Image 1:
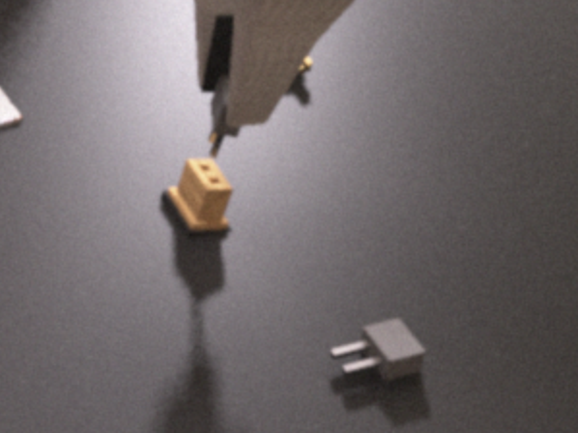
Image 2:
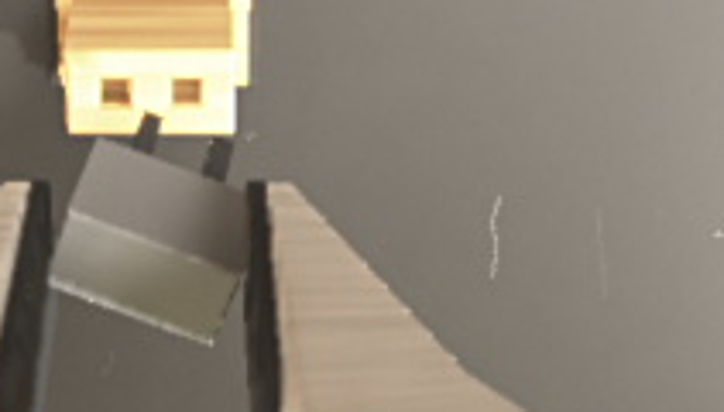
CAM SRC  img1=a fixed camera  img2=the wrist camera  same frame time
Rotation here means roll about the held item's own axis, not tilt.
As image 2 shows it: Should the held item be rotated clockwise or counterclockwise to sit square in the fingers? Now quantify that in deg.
19° counterclockwise
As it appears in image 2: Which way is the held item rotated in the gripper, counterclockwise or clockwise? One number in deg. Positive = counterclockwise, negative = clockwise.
-19
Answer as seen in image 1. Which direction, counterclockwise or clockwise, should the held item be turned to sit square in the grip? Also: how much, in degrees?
19° counterclockwise
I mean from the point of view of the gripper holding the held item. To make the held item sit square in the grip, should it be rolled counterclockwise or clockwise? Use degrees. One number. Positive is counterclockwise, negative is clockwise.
19
